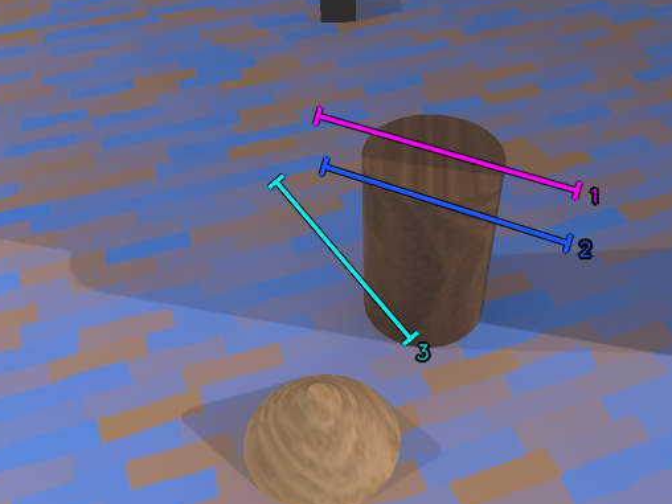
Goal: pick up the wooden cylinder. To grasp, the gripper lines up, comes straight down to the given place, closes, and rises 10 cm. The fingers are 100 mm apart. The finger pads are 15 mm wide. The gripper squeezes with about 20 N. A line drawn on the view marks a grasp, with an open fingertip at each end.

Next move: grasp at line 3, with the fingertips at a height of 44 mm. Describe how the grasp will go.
The fingers miss it, and close on air.
